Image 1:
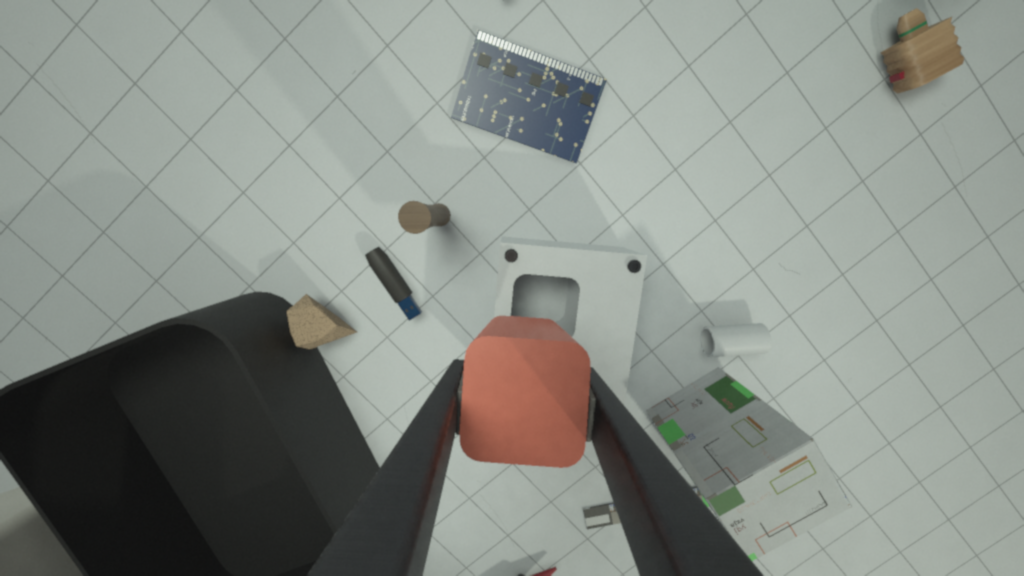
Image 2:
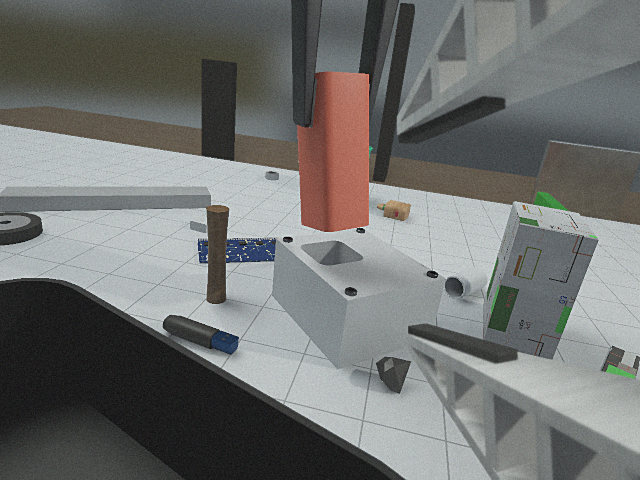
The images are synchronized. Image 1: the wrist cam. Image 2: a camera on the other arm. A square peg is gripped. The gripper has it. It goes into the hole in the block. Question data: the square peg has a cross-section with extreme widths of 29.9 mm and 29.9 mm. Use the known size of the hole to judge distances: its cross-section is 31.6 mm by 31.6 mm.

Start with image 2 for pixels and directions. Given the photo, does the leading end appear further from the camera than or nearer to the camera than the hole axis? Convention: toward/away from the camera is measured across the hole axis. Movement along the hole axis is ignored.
Nearer

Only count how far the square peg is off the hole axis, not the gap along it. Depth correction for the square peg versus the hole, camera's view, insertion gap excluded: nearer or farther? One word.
farther

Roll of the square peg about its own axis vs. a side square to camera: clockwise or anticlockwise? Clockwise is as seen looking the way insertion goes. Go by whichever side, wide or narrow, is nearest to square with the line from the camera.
Anticlockwise

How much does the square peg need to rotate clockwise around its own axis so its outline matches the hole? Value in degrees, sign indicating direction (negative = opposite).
1

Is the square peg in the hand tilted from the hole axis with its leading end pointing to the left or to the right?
Right

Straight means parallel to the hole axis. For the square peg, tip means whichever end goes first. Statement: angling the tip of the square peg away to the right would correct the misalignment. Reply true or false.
false

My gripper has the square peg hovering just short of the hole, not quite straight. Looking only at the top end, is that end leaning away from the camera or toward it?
Away from the camera.
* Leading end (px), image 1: (522, 352)
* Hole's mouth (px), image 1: (544, 308)
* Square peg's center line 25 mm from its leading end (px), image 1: (522, 362)
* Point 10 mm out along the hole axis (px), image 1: (546, 313)
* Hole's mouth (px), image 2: (331, 252)
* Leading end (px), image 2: (334, 224)
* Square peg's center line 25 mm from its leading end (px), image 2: (333, 178)
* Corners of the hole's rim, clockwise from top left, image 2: (296, 245), (338, 239), (367, 259), (322, 266)
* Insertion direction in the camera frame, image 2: [-0.11, 0.92, 0.38]
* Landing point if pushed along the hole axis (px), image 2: (329, 264)
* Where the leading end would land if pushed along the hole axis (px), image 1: (520, 334)

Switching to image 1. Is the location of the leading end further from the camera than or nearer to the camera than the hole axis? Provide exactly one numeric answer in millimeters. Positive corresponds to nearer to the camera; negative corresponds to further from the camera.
-10.3

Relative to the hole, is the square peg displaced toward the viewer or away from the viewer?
Away from the viewer
